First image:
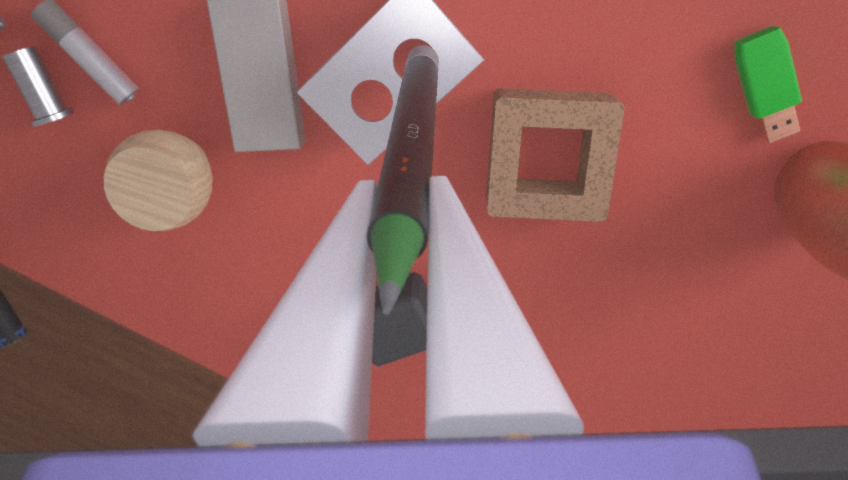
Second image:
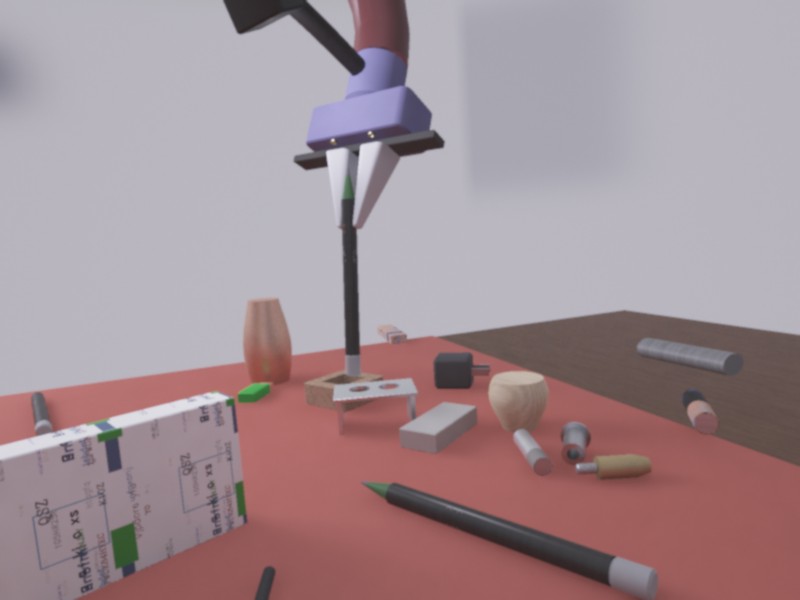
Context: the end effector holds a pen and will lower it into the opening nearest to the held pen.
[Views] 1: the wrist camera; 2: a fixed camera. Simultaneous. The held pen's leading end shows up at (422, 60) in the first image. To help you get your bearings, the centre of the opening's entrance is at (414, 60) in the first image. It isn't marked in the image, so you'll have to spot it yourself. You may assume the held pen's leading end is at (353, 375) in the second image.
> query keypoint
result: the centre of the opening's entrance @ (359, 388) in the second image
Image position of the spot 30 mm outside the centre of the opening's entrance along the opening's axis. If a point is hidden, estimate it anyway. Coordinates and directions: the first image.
(409, 76)

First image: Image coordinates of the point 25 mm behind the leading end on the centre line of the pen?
(419, 81)

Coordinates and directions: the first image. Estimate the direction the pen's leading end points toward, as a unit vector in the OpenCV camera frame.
[0.03, -0.48, 0.88]

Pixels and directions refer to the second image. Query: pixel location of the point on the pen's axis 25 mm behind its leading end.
(352, 340)

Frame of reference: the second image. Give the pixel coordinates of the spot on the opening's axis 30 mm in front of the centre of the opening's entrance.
(356, 348)

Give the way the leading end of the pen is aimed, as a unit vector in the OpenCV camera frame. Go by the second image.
[0.02, 1.00, 0.05]

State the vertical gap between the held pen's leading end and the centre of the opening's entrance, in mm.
10.3 mm

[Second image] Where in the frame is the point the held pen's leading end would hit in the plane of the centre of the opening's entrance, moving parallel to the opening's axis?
(354, 388)

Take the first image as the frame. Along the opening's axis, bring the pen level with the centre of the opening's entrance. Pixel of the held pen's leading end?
(424, 56)

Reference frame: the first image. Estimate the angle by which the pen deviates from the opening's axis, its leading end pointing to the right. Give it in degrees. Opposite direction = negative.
-1

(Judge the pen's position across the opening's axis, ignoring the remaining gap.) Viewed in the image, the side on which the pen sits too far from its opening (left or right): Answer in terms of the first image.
Right

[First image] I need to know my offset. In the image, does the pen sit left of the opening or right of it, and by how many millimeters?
Right of it, 3.5 mm

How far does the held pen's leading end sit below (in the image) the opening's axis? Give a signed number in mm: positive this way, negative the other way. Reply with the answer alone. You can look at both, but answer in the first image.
-1.7

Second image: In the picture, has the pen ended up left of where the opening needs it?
Yes
